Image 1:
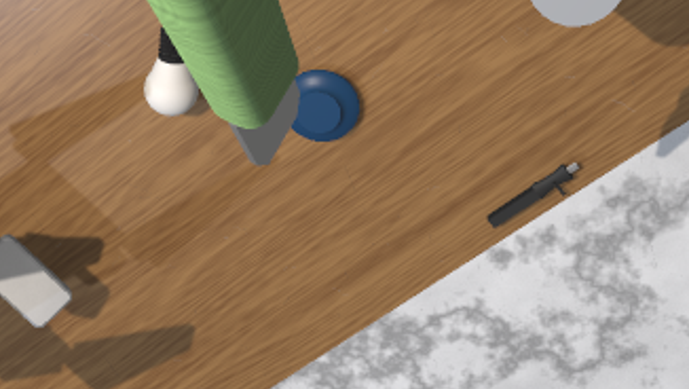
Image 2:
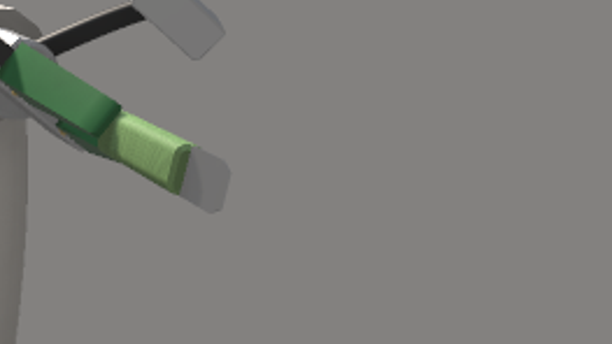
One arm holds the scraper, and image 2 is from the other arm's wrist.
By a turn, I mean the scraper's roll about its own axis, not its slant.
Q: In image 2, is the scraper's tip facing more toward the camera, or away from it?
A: Toward
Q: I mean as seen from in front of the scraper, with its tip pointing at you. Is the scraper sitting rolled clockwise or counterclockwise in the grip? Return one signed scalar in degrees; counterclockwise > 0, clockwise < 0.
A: 27
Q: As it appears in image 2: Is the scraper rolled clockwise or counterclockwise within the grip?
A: Counterclockwise
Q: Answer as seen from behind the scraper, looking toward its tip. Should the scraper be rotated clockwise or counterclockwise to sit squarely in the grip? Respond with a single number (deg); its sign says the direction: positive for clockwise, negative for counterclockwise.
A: -27
